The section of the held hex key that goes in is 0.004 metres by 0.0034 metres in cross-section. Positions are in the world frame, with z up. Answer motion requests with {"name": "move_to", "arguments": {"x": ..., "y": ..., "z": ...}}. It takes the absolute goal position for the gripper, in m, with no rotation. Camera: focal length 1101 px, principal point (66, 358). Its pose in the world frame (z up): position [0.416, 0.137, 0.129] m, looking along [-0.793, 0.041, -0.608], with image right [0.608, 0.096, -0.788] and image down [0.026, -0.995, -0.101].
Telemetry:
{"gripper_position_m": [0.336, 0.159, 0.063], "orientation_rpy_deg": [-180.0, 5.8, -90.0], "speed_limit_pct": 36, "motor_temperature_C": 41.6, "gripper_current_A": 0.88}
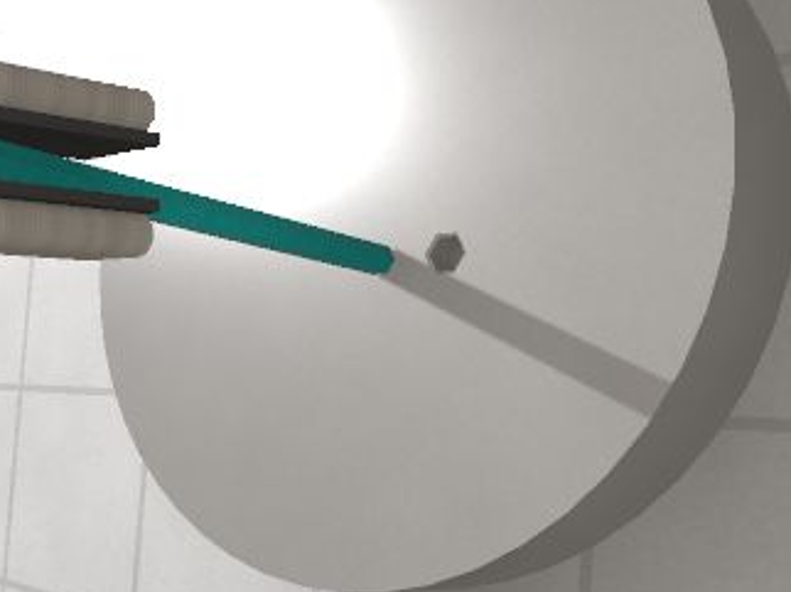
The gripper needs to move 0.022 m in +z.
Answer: {"name": "move_to", "arguments": {"x": 0.336, "y": 0.159, "z": 0.085}}
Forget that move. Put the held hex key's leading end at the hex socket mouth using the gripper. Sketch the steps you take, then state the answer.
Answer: Now at [0.336, 0.159, 0.063]
Move by [0.009, 0.001, 0.000]
x: 0.336 + 0.009 = 0.345
y: 0.159 + 0.001 = 0.160
z: 0.063 + 0.000 = 0.063
So: {"name": "move_to", "arguments": {"x": 0.345, "y": 0.160, "z": 0.063}}
